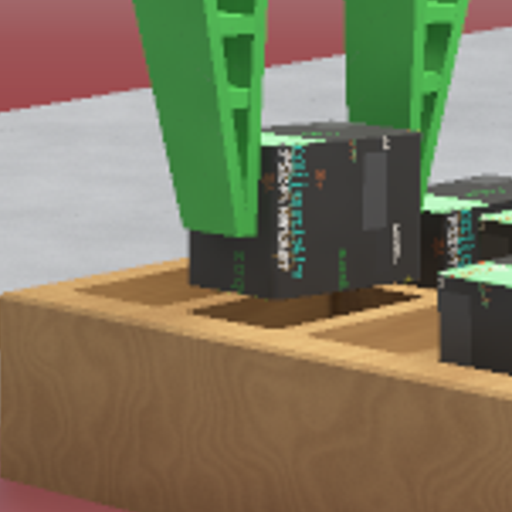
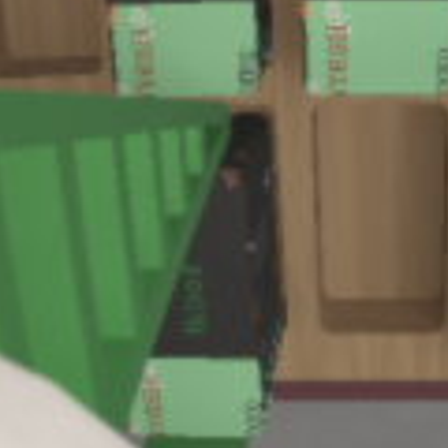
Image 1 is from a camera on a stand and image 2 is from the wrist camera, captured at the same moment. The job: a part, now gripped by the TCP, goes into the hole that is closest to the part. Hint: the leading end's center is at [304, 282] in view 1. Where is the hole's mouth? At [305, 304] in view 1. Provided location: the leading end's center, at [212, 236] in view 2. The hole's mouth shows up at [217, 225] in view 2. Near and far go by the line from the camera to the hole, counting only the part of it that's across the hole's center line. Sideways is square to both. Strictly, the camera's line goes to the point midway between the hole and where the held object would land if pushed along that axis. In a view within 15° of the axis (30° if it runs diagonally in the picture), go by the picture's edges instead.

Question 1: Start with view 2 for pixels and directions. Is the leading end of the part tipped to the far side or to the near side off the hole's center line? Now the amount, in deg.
2 degrees to the far side

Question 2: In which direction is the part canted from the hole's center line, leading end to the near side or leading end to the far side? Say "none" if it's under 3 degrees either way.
none

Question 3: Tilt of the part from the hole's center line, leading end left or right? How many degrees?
1 degree right

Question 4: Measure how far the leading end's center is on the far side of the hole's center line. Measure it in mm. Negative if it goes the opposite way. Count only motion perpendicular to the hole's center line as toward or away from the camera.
0
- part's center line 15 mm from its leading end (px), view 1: [305, 199]
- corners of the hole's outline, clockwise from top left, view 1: [180, 312], [332, 280], [428, 296], [275, 330]
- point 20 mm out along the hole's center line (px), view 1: [303, 194]
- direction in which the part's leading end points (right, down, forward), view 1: [-0.02, 1.00, -0.05]
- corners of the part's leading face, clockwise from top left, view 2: [138, 114], [270, 112], [283, 346], [164, 345]
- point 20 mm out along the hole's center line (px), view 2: [195, 282]
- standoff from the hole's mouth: 4 mm
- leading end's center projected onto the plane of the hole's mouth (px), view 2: [216, 225]
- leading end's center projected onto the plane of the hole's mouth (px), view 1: [305, 304]
